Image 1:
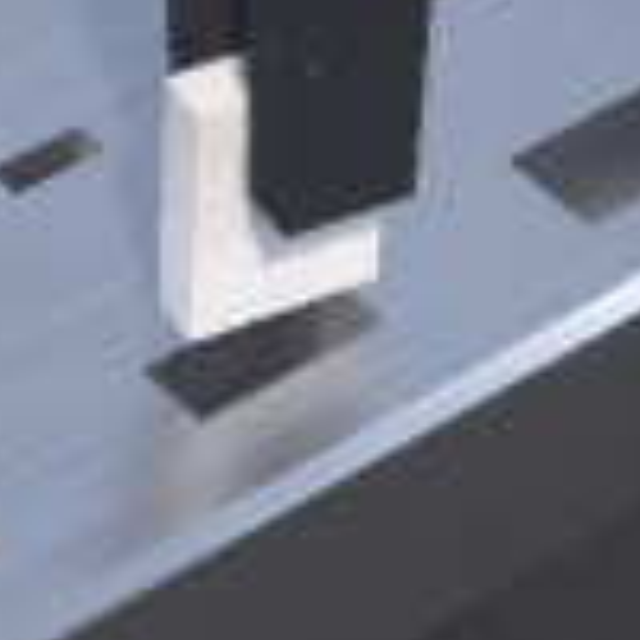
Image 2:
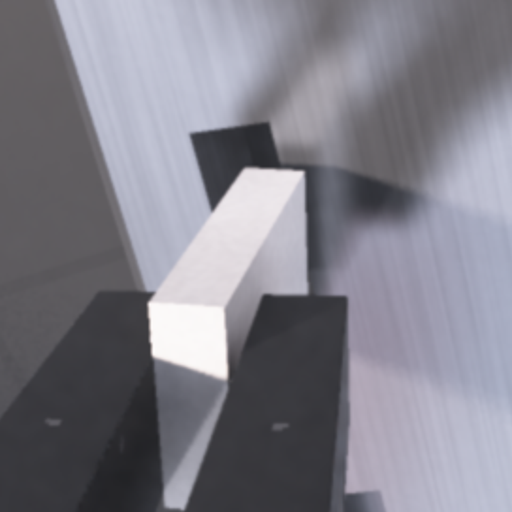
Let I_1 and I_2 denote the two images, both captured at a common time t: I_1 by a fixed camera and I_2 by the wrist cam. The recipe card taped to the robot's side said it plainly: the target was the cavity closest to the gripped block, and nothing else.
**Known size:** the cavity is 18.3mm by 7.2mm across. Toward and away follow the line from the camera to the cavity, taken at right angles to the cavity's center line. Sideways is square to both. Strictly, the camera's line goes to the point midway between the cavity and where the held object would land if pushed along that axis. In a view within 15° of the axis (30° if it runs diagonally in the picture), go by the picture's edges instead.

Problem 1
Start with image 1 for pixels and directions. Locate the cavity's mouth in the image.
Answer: [264, 345]

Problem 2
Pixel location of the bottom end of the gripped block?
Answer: [268, 290]

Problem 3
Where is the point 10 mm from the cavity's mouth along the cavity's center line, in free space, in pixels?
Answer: [272, 248]

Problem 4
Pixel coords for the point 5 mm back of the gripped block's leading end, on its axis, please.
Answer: [270, 242]

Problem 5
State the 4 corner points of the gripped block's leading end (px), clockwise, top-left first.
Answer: [158, 302], [344, 238], [376, 278], [189, 343]

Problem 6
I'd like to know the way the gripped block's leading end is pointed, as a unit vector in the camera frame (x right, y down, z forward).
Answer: [-0.10, 0.76, 0.64]

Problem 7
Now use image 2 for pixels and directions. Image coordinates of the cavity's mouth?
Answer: [255, 223]

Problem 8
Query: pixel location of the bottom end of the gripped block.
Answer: [277, 256]

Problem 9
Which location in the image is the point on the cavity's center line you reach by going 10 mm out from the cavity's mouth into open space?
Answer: [222, 280]

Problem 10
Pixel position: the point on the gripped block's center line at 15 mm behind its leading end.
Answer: [226, 350]

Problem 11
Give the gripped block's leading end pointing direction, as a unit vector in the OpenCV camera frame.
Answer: [0.07, -0.33, 0.94]

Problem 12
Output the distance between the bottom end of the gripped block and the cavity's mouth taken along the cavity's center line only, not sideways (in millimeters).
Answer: 2.9

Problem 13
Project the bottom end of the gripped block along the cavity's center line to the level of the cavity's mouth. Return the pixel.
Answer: [285, 240]

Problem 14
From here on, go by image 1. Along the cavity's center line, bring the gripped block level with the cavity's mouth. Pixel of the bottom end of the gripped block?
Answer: [265, 317]

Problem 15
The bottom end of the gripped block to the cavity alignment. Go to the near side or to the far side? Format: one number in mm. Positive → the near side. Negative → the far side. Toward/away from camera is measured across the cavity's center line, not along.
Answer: 3.1

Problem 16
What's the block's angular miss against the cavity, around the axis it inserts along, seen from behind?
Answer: 12 degrees clockwise

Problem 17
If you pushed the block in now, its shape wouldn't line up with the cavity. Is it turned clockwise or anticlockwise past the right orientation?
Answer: It's turned clockwise past it.

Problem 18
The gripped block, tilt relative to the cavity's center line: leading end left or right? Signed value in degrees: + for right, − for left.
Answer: 1
